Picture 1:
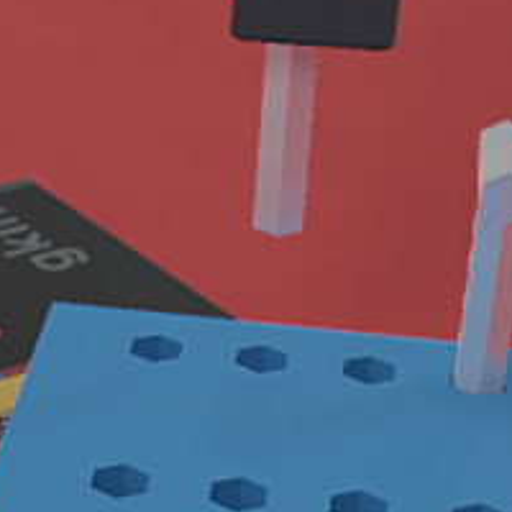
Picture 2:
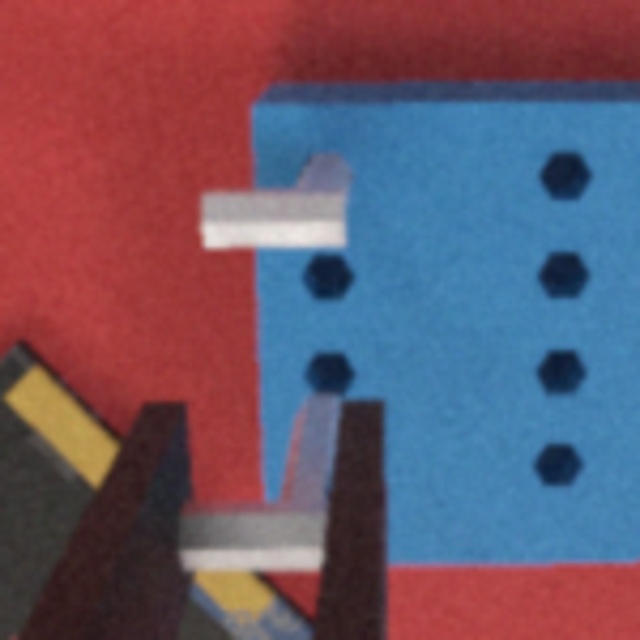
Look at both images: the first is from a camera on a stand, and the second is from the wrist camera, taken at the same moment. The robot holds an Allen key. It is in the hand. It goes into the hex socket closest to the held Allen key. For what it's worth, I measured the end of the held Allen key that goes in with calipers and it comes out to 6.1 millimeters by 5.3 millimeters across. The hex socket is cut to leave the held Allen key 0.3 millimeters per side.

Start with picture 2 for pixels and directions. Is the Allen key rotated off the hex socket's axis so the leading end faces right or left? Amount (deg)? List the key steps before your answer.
Leading end at (323, 416)
30 mm back along its center line: (307, 527)
If it were straight, that would be at (306, 527)
The difference has a component of 1.1 px right
At about 11.08 px/mm, that's 1.1 / 11.08 = 0.1 mm
Its tail end leans asin(0.1 / 30) = 0° that way
Answer: 0°
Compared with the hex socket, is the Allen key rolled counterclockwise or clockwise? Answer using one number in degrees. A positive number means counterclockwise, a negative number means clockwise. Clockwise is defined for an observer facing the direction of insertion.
1
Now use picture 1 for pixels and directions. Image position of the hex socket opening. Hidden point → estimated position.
(261, 359)
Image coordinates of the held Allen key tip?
(277, 226)
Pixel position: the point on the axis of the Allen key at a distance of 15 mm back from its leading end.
(288, 100)
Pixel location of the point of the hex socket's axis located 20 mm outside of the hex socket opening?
(274, 202)
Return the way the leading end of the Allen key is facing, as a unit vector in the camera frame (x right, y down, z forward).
[-0.01, 0.87, 0.49]
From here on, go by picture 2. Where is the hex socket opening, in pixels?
(329, 374)
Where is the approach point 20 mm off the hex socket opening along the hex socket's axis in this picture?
(321, 430)
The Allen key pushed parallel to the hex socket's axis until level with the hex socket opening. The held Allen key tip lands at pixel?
(330, 370)
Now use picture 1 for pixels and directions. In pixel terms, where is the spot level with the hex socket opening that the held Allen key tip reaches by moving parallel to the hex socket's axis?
(267, 359)
